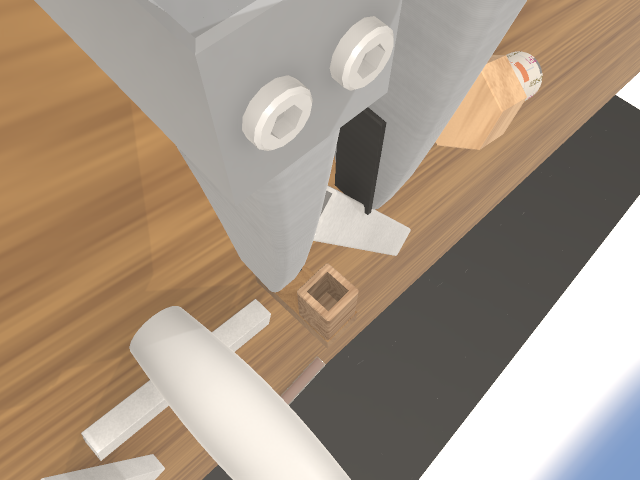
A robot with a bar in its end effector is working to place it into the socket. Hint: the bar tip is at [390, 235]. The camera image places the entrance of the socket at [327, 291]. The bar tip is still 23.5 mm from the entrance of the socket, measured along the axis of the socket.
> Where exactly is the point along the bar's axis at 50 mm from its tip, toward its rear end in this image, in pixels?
[350, 221]
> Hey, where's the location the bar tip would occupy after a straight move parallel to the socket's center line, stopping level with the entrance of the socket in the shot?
[382, 265]
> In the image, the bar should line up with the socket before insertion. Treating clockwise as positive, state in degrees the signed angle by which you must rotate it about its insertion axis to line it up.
+11°
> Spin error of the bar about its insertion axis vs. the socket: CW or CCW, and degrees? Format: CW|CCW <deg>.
CCW 11
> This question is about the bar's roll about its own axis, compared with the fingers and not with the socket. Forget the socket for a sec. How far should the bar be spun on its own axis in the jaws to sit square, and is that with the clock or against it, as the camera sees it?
15 degrees with the clock
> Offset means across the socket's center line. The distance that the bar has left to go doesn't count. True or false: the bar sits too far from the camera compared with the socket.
True
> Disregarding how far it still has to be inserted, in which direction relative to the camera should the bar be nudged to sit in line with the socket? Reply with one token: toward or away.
toward
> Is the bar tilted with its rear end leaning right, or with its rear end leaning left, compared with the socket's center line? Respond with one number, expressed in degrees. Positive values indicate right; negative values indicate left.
-14
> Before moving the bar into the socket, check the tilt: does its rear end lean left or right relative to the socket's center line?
left
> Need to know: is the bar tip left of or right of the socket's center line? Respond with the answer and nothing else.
right
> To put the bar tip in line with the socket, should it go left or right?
left
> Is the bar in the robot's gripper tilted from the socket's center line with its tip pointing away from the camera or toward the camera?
away
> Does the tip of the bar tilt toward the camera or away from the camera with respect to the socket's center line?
away
